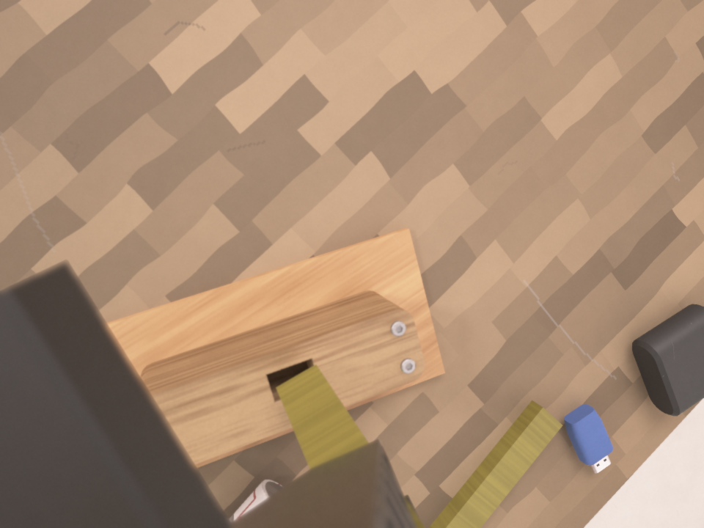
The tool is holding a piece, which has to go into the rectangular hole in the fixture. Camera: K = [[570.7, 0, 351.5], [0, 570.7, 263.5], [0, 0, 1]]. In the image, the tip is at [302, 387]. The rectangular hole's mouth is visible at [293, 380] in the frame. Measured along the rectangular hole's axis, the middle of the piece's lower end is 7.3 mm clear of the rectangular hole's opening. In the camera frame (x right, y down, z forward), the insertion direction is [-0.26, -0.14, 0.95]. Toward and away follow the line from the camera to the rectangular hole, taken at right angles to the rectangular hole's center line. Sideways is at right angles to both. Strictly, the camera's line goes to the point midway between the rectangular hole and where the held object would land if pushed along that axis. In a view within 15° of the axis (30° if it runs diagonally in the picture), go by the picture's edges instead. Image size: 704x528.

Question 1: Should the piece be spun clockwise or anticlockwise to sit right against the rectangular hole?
clockwise

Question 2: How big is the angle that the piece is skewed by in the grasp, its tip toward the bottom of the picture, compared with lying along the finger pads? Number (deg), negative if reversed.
-4

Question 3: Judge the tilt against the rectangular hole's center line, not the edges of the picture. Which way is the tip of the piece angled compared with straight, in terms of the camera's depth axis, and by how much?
Toward the camera, 2°

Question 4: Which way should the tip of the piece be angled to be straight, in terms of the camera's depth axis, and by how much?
Away from the camera, 2°

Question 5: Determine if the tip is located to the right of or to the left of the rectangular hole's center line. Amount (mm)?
Right, 1.3 mm

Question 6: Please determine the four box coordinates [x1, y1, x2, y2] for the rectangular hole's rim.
[266, 358, 320, 402]

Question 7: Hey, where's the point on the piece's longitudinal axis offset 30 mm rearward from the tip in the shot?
[329, 437]

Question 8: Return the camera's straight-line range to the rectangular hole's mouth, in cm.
16.5 cm

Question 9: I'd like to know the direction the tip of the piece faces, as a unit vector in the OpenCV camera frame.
[-0.28, -0.17, 0.95]

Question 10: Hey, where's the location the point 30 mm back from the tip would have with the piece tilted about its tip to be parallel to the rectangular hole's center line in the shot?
[326, 433]

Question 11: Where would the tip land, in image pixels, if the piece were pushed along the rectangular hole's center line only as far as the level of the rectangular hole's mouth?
[297, 378]

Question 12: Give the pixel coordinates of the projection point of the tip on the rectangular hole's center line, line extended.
[298, 389]
